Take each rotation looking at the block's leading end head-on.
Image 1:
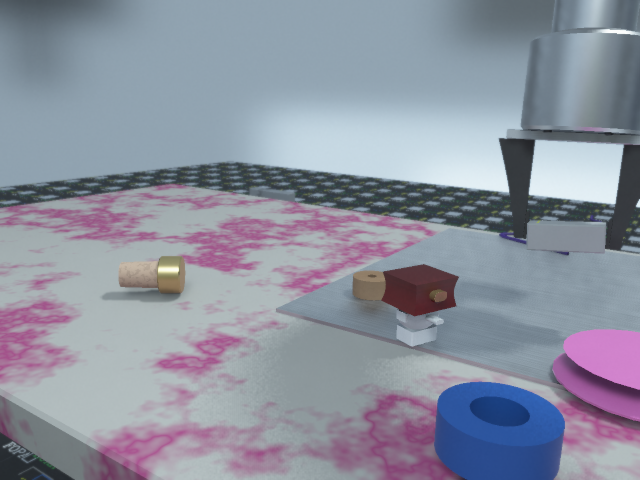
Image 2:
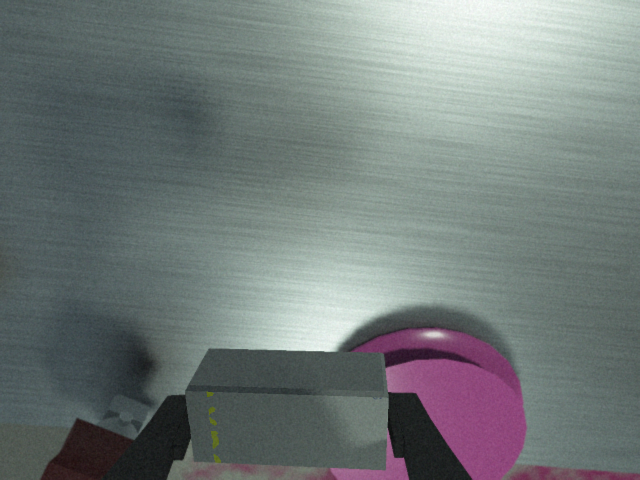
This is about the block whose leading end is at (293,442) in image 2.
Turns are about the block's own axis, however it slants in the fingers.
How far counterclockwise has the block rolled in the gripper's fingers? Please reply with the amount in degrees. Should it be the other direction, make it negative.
+5
